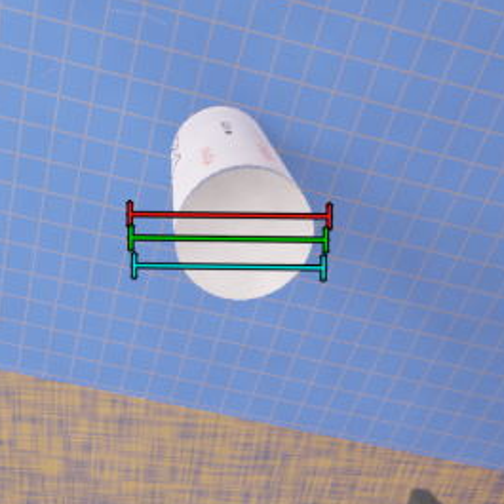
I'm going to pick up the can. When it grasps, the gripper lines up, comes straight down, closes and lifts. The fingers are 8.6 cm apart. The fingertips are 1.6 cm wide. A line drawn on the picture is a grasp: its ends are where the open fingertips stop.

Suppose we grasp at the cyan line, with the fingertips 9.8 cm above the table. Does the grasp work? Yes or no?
No
